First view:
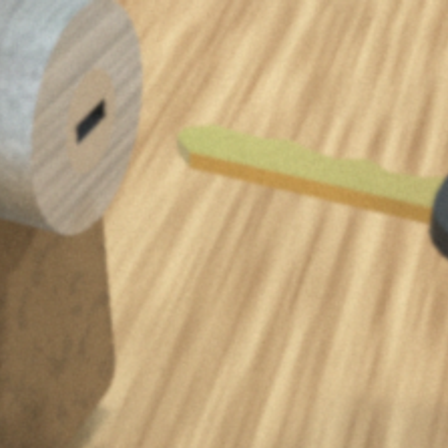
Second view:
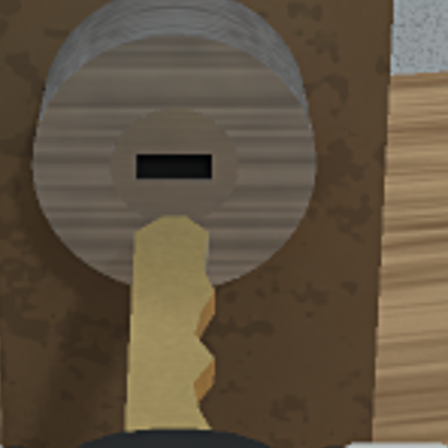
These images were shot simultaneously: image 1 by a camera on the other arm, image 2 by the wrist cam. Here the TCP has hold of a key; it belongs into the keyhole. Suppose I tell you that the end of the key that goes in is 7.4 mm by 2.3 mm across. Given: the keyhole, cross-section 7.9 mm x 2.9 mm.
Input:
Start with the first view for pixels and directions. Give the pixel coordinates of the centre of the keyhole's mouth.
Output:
(90, 121)

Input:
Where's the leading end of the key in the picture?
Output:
(181, 140)

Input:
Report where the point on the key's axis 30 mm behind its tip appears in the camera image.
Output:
(412, 193)

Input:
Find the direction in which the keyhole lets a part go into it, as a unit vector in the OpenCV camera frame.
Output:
[-0.90, -0.30, 0.32]

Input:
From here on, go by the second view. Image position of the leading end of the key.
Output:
(174, 227)

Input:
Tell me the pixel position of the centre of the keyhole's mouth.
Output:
(174, 166)

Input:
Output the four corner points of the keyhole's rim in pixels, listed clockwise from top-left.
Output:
(136, 154), (212, 154), (212, 179), (136, 179)

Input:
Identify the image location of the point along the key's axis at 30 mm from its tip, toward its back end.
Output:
(174, 422)

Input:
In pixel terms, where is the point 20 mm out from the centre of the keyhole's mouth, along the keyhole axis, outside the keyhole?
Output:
(174, 267)

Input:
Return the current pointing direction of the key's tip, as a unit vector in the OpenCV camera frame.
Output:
[0.00, -0.31, 0.95]

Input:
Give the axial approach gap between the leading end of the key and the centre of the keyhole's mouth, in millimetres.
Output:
13 mm

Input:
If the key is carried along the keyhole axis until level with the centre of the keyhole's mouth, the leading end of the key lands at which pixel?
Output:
(174, 165)

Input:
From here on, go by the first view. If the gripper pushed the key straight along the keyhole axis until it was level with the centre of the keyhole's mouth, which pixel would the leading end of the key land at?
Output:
(90, 119)

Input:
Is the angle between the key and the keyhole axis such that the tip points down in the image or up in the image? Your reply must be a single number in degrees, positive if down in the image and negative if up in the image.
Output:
0

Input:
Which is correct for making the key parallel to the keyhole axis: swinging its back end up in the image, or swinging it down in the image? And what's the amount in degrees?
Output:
0°

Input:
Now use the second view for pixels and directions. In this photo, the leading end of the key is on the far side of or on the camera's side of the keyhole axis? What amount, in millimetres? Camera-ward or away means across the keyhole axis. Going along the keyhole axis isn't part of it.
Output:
0 mm
